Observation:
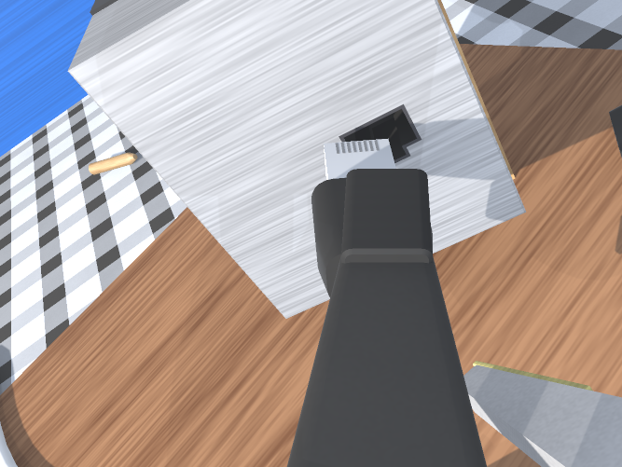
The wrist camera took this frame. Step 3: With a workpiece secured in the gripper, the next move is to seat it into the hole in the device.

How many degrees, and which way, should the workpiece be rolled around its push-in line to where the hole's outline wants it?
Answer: 25.2° counterclockwise.
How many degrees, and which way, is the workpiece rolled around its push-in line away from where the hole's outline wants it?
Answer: 25.2° clockwise.
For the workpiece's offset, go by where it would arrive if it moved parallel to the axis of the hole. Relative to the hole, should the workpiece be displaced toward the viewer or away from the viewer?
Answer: Away from the viewer
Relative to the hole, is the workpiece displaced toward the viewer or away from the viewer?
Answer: Toward the viewer
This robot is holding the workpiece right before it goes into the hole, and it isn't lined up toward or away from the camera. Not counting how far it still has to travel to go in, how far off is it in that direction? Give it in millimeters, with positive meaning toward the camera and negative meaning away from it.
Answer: +1.4 mm
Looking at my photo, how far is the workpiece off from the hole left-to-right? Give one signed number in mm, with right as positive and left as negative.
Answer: -5.1 mm
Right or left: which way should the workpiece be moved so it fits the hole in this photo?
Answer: right
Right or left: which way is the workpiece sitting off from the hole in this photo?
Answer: left
